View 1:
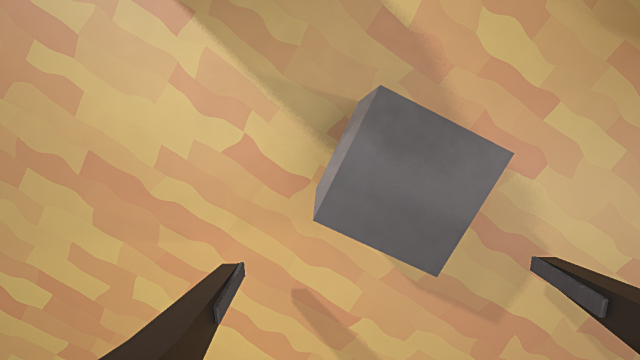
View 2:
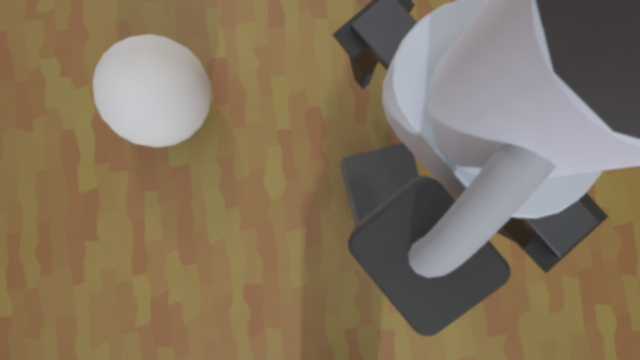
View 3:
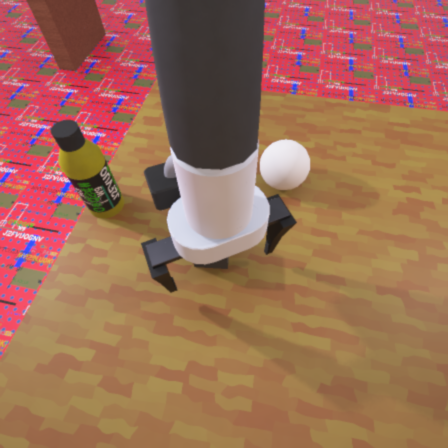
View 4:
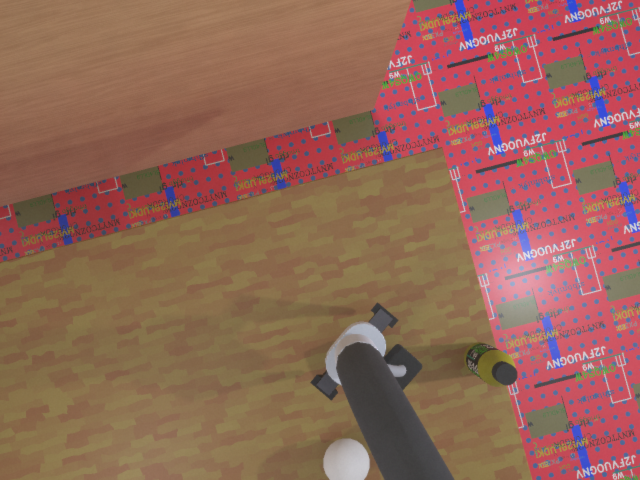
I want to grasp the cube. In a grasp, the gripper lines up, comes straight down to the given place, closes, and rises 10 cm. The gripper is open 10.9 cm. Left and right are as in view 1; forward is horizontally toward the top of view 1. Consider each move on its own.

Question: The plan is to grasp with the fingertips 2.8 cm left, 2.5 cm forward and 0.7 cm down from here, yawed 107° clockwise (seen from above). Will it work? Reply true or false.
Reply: false

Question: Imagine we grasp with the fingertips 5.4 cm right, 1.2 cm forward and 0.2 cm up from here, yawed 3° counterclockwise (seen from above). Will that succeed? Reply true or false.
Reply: false

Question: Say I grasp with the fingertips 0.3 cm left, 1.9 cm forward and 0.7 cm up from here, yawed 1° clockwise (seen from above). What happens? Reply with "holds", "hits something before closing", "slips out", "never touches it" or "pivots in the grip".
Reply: slips out

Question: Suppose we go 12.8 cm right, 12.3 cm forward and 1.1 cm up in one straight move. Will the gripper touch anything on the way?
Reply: Yes

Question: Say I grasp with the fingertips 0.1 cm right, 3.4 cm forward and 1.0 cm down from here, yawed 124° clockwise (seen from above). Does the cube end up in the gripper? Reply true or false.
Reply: true

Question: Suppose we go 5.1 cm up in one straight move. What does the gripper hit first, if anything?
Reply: Nothing

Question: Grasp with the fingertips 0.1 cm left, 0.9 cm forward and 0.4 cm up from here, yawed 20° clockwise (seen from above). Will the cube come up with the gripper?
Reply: No

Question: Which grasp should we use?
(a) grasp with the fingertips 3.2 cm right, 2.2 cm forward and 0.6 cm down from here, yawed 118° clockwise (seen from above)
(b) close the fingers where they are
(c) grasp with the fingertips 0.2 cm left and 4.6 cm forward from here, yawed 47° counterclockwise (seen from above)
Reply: (c)

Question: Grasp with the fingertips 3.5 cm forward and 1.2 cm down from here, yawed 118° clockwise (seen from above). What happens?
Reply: It's held firmly, and lifts cleanly.

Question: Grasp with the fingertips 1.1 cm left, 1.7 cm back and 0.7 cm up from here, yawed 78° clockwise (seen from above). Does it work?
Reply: No.

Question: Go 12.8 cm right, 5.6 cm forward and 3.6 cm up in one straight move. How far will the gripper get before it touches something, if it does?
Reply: About 4.6 cm
